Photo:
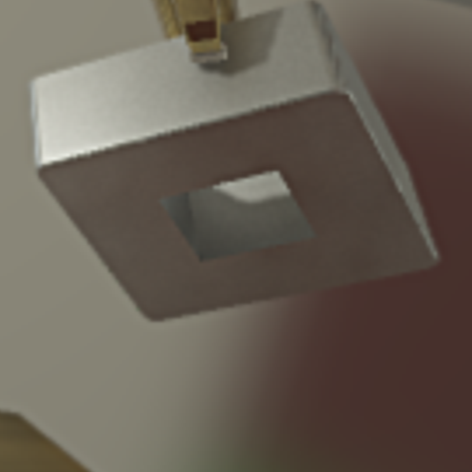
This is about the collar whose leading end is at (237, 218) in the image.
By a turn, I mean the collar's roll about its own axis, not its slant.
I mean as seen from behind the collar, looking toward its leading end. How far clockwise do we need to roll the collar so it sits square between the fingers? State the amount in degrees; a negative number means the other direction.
-12
